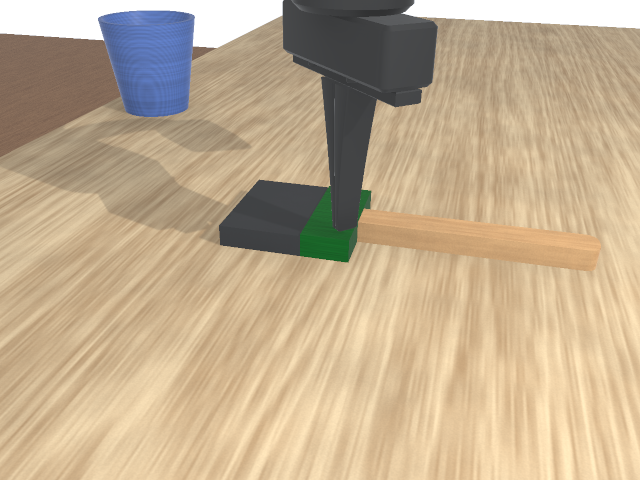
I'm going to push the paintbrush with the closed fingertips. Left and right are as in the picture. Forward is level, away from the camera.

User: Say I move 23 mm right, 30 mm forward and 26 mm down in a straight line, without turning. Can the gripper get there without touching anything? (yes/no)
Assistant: no
